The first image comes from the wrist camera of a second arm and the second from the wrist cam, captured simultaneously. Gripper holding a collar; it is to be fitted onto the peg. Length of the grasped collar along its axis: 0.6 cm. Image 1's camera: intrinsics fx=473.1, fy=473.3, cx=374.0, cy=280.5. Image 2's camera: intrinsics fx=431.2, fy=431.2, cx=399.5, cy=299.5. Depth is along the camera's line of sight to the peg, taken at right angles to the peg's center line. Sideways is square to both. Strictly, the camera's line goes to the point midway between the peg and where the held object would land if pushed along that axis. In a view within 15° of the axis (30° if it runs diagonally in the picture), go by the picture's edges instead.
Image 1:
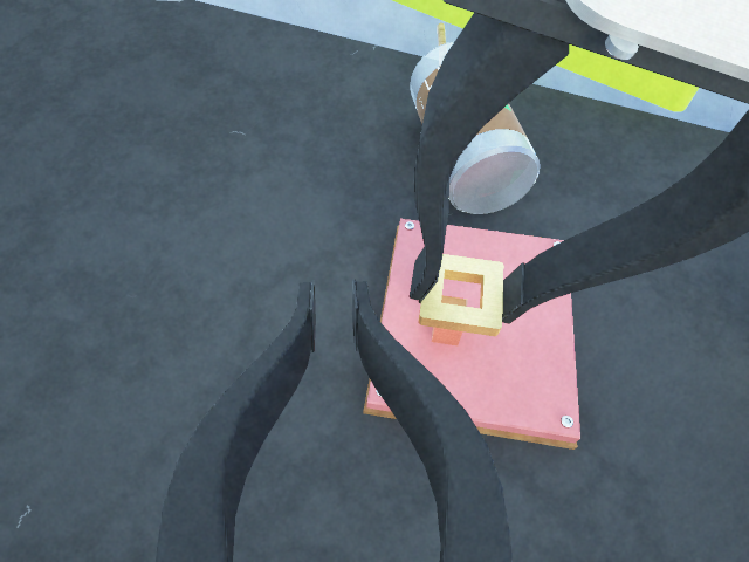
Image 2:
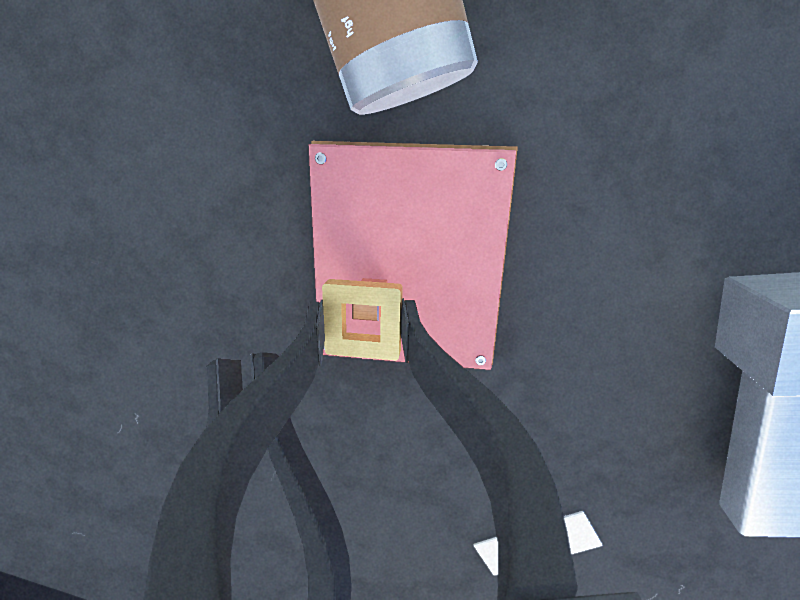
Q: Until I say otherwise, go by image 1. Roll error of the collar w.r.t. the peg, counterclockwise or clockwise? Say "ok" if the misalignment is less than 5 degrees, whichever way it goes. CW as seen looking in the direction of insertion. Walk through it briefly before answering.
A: Across its leading end, its midline runs from [422, 291] to [498, 303]
Matched to the peg, that would run from [422, 291] to [498, 303]
So it's rolled about 0°
Answer: ok

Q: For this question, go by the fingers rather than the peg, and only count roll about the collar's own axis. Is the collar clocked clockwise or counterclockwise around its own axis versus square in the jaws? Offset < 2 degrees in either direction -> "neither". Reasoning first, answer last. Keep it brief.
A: Across its leading end, its midline runs from [422, 291] to [498, 303]
Square in the fingers, that would run from [422, 292] to [499, 302]
So it's rolled about 1° clockwise
Answer: neither

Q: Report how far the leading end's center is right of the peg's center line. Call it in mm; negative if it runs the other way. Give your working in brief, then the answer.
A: Leading end at [460, 297], peg at [452, 307]
Gap along the axis ≈ 8.7 mm
Pushed straight on, it lands at [457, 308]
Its miss has a component of 4.2 px right
Scale that way ≈ 2.49 px/mm
Offset = 4.2 / 2.49 = 1.7 mm
Answer: 1.7

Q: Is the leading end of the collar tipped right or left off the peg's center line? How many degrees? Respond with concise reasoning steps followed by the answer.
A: Leading end at [460, 297]
10 mm back along its center line: [464, 283]
If it were straight, that would be at [464, 283]
The difference has a component of 0.0 px left
At about 2.72 px/mm, that's 0.0 / 2.72 = 0.0 mm
Its tail end leans asin(0.0 / 10) = 0° that way
Answer: 0 degrees

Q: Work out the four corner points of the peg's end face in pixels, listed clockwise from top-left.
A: [441, 295], [466, 299], [464, 320], [439, 316]

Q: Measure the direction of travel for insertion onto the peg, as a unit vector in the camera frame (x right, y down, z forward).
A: [-0.01, 0.54, 0.84]

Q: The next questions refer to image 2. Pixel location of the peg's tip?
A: [365, 308]

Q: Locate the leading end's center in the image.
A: [364, 316]

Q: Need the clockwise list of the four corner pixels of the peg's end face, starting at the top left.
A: [353, 296], [376, 297], [376, 320], [353, 318]

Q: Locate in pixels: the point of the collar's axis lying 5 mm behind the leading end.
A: [361, 321]

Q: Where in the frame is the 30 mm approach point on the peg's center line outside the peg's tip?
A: [347, 339]

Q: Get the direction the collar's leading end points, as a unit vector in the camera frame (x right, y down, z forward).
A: [0.14, -0.35, 0.93]

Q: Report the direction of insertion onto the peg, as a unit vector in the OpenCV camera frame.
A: [0.14, -0.35, 0.93]

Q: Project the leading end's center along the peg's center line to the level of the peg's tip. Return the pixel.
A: [369, 308]
